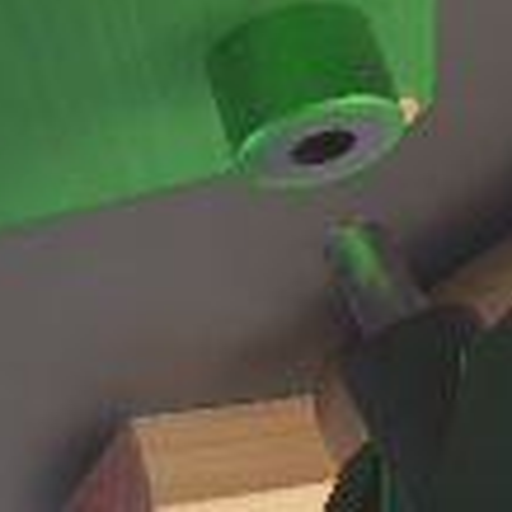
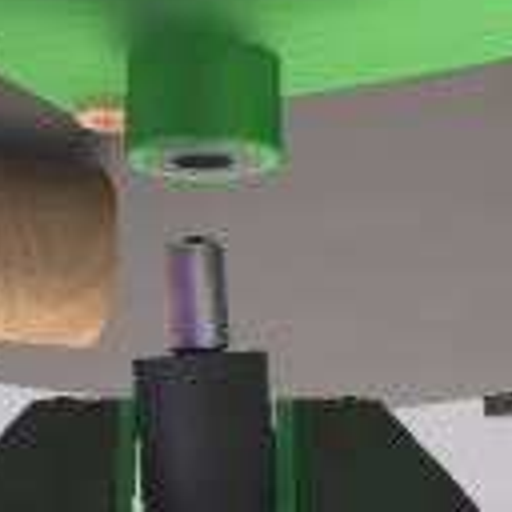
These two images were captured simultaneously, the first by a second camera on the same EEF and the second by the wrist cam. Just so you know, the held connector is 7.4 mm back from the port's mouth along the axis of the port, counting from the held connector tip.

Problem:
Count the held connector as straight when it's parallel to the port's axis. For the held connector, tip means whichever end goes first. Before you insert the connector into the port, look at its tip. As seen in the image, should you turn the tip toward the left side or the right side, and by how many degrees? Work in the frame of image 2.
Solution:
The right side, 4 degrees

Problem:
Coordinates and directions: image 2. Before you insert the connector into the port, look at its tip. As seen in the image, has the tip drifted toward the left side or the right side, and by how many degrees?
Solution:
The left side, 4 degrees

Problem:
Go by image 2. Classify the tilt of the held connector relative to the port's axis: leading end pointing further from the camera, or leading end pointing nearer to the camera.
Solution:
nearer

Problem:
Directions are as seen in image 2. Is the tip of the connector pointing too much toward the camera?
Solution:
Yes
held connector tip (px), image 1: (348, 230)
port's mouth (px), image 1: (322, 147)
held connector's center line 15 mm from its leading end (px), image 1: (431, 385)
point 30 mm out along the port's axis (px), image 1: (444, 477)
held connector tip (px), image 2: (191, 238)
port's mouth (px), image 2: (203, 161)
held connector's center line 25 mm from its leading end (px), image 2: (210, 506)
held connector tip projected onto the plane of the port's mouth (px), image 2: (192, 162)
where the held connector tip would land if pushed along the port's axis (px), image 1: (321, 153)
